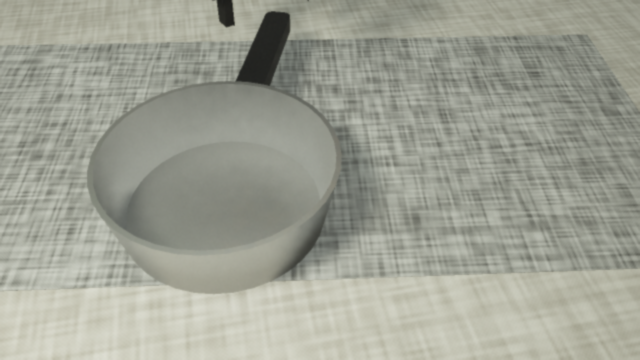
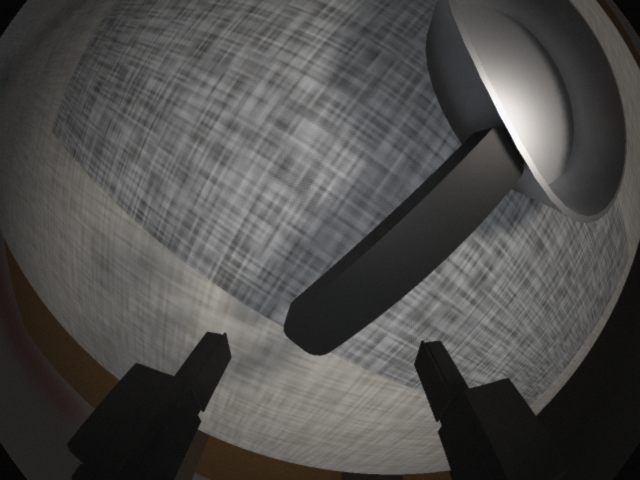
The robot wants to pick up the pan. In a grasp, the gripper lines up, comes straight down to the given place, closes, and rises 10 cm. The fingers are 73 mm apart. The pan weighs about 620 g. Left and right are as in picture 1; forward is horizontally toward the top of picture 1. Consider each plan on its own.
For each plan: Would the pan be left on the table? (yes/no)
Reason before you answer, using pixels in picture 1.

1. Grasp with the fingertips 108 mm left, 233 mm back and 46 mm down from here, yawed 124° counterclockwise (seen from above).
Open fingertips: (32, 243) and (128, 277)
Their height above the table: 7 mm
Way in: a finger hits the pan at (114, 227).
Answer: yes

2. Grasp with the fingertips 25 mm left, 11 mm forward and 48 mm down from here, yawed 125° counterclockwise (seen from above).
Open fingertips: (210, 42) and (281, 58)
Their height above the table: 4 mm
Way in: a finger hits the pan at (277, 19).
Answer: yes
